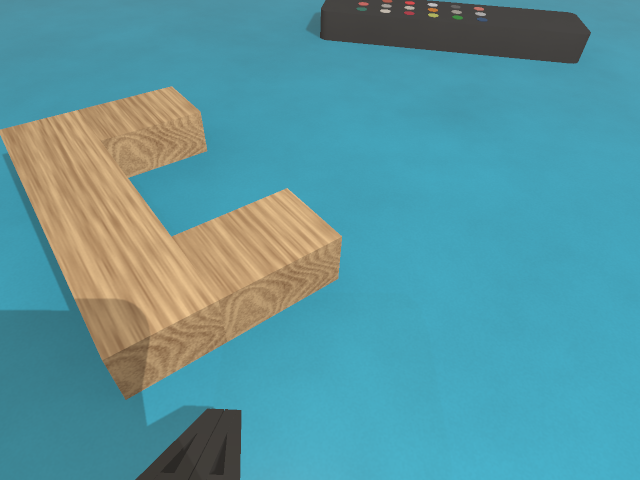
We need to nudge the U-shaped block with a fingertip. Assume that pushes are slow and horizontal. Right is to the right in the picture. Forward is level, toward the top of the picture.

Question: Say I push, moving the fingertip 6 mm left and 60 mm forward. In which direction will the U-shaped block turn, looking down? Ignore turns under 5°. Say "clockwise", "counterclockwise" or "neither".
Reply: counterclockwise
